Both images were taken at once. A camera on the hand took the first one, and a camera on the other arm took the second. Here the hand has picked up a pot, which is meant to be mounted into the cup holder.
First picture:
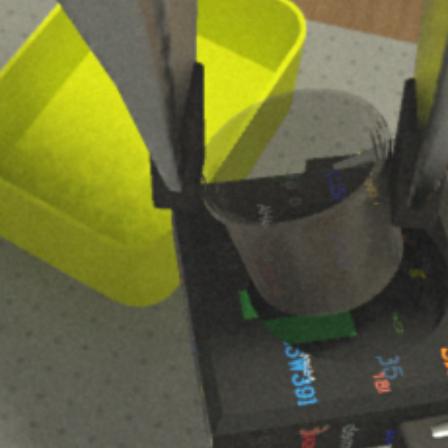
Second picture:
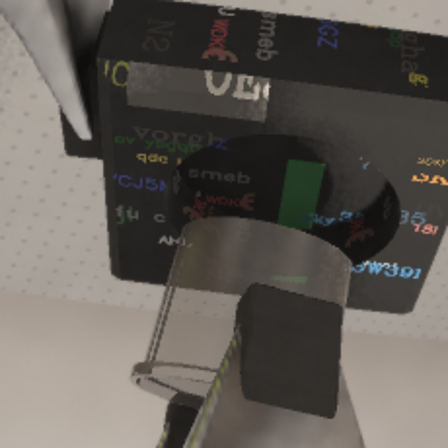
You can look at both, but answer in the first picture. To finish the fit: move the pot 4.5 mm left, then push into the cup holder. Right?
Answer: Not yet. That move goes the wrong way. Tilt the pot's rear end 17° right, pivoting on its leading end. Shift the pot 4.5 mm right. Then guide it straight in.

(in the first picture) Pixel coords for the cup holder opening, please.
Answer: (348, 276)

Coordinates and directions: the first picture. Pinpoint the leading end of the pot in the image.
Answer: (326, 255)

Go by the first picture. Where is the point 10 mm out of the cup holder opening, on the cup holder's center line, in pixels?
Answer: (353, 241)

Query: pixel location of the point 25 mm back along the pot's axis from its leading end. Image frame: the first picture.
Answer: (292, 155)

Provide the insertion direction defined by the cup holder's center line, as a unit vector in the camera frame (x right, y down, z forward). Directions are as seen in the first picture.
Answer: [-0.06, 0.69, 0.72]

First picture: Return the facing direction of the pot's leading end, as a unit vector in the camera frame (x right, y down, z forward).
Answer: [0.24, 0.70, 0.67]

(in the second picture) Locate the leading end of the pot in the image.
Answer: (266, 250)

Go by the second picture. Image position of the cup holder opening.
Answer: (281, 212)

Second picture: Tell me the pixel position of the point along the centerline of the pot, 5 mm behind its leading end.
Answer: (260, 280)

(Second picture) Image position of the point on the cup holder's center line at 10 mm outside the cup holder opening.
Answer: (276, 264)

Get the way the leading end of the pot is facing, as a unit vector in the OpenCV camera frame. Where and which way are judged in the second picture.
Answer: [0.21, -0.90, 0.37]

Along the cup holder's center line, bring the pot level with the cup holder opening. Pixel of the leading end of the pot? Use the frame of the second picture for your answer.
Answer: (269, 225)

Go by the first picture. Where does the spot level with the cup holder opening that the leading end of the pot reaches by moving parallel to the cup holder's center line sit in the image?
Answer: (324, 272)
